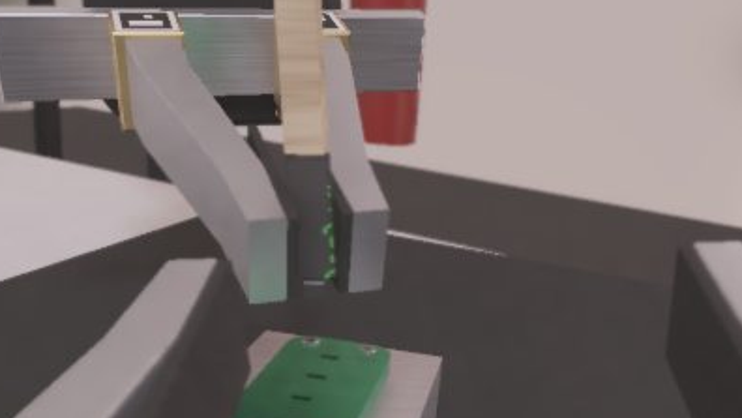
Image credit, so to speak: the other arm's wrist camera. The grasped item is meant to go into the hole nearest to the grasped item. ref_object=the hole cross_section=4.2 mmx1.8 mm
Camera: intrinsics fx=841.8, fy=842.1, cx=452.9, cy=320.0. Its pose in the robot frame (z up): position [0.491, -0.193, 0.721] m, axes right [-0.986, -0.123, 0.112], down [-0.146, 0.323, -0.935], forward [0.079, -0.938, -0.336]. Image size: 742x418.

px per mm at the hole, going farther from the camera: 1.9
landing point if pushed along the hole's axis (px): [310, 379]
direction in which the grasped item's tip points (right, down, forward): [0.01, 0.95, 0.31]

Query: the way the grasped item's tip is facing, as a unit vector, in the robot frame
[-0.12, 0.01, -0.99]

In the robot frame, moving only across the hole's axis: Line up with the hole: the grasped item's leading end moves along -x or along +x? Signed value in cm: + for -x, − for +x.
0.1
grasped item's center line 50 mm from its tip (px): [300, 36]

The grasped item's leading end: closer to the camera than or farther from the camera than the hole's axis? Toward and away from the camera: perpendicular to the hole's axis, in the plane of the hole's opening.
closer

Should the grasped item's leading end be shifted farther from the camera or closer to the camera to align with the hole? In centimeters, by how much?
farther, 0.2 cm
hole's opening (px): [316, 376]
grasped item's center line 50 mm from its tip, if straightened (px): [331, 38]
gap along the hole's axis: 1.8 cm

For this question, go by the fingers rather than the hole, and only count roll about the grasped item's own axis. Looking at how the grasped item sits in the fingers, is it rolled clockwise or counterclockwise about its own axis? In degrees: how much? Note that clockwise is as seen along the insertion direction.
Unclear from this view: probably between 40 deg clockwise and 4 deg counterclockwise. A closer look or another angle would help.

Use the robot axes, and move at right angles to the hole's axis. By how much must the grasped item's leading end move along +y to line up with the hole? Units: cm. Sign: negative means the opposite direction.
-0.2

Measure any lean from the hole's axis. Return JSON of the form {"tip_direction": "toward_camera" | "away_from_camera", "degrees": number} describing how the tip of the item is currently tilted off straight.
{"tip_direction": "toward_camera", "degrees": 2}

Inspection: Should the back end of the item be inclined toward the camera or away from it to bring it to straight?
The back end should be inclined 2° toward the camera.
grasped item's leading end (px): [315, 297]

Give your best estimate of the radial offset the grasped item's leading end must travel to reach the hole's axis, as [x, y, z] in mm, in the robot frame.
[-0.6, -2.0, 0.0]

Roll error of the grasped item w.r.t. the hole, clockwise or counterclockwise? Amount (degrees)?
Can't tell exactly from this view: somewhere between 27 deg clockwise and 17 deg counterclockwise. A closer look or another angle would help.

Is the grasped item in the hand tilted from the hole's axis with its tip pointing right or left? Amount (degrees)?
right, 6 deg

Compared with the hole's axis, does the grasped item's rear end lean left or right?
left
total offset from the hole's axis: 0.2 cm
